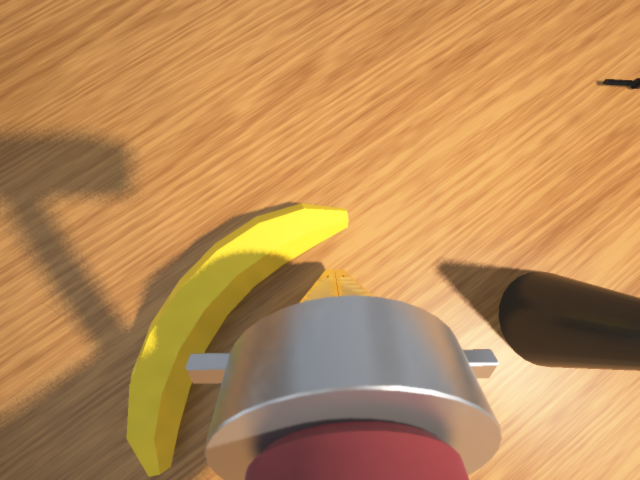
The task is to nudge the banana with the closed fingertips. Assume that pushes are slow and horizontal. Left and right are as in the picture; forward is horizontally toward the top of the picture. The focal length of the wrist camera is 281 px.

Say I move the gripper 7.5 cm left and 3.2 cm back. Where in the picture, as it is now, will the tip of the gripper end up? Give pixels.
[171, 346]

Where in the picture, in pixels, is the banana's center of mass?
[216, 306]

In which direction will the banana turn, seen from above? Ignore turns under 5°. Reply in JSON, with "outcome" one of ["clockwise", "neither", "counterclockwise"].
{"outcome": "clockwise"}
